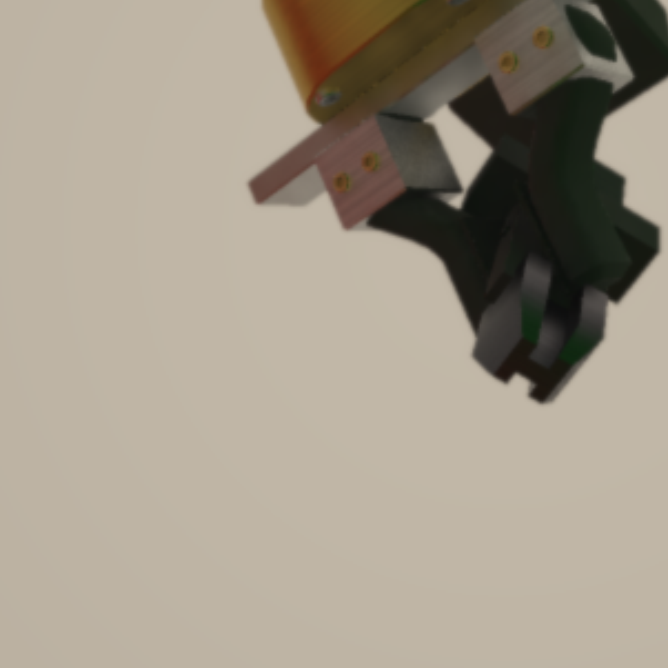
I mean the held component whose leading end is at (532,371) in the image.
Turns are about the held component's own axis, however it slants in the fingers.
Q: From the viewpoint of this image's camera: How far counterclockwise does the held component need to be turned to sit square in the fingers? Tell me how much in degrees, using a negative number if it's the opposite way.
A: -20
